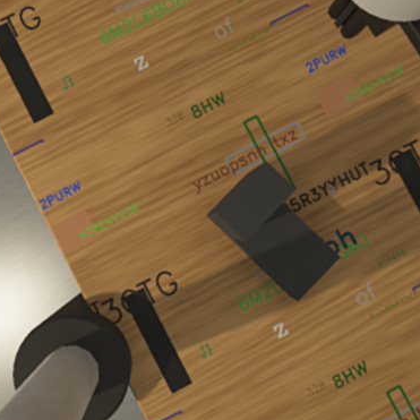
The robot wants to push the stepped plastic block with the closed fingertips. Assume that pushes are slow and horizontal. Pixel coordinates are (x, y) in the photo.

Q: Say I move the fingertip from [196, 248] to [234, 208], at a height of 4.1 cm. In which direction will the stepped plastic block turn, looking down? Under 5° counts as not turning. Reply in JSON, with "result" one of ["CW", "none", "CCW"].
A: {"result": "CW"}
